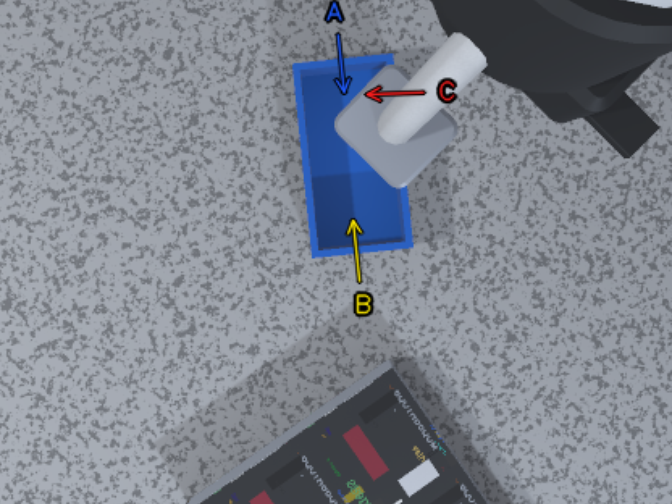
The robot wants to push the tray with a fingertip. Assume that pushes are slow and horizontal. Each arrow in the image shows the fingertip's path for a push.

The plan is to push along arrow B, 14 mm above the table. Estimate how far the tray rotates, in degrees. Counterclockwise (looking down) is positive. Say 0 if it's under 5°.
0
